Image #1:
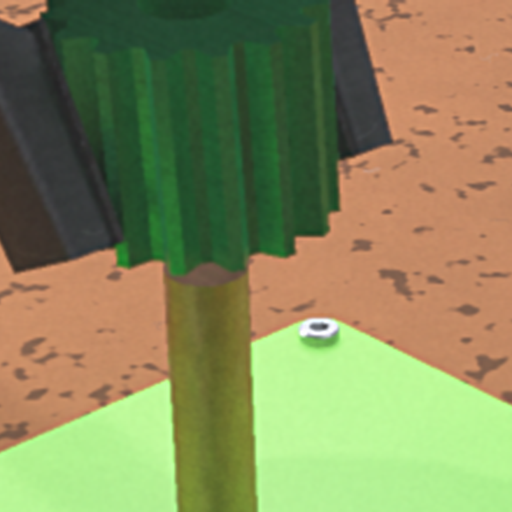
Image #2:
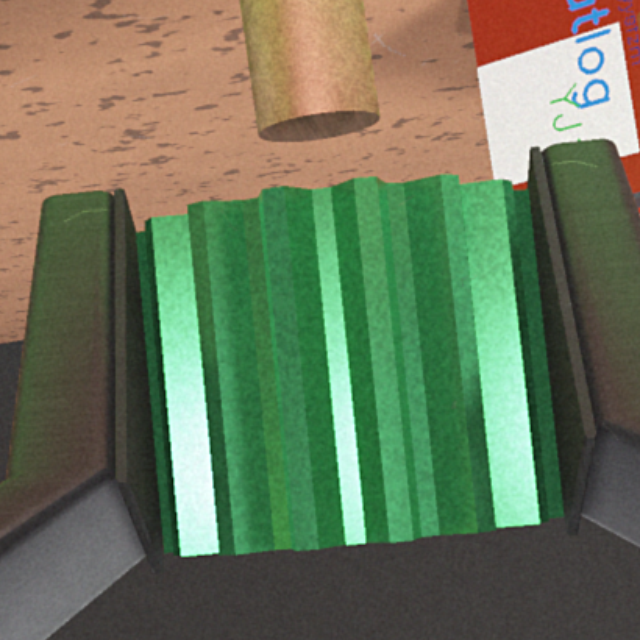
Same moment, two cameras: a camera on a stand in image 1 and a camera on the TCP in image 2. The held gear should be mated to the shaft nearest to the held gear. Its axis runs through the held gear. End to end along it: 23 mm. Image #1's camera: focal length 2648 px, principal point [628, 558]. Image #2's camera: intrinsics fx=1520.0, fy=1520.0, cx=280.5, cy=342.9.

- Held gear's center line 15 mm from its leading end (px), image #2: [351, 417]
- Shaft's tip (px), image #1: [205, 266]
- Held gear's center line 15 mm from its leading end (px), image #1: [191, 79]
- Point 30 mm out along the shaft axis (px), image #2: [376, 529]
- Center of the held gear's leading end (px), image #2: [331, 215]
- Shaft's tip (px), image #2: [319, 126]
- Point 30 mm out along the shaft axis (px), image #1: [192, 0]

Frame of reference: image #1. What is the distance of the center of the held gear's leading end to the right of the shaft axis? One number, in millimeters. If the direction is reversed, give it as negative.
0.1

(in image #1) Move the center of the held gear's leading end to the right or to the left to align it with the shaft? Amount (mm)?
0.1 mm left

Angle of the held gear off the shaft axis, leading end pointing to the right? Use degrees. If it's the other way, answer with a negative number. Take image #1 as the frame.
2

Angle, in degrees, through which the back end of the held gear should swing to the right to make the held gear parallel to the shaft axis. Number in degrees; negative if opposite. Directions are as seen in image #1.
2
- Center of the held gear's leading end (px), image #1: [203, 210]

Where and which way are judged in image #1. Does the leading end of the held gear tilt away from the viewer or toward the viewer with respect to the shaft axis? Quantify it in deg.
1° away
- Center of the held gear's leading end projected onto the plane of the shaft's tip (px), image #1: [206, 267]
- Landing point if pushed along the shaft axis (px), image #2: [319, 127]
